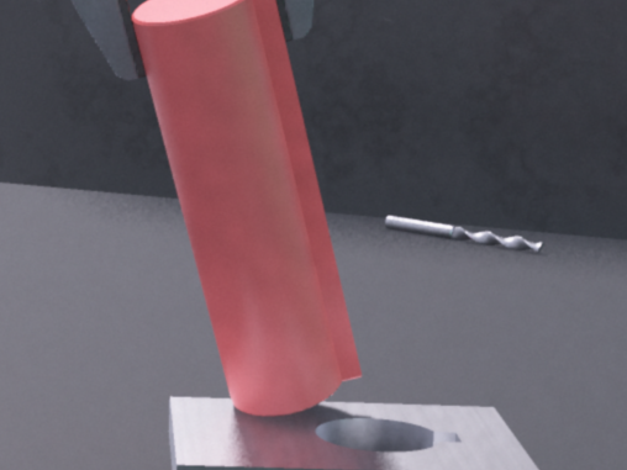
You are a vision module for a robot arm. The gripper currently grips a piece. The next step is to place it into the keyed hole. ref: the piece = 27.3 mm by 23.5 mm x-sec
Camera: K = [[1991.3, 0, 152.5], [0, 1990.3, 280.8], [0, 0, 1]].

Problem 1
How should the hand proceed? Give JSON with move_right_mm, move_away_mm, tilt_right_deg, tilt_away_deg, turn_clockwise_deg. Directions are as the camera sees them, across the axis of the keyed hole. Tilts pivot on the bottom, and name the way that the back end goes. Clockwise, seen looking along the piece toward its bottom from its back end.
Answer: {"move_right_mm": 18.7, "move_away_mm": -16.7, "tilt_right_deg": 15, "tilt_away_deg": 14, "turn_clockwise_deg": 0}

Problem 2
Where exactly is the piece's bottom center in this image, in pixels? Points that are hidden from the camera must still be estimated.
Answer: (287, 388)

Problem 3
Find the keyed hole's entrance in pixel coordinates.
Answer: (377, 434)

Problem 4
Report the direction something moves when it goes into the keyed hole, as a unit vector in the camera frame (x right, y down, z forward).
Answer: [-0.04, 0.98, 0.19]

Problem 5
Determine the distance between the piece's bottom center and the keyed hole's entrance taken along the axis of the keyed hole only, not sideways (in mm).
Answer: 4.0 mm

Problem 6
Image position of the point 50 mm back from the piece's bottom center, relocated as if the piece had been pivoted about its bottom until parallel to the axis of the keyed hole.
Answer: (299, 148)

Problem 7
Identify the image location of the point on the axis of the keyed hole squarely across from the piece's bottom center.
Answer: (379, 415)

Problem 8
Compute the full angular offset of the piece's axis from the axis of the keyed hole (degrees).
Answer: 20°
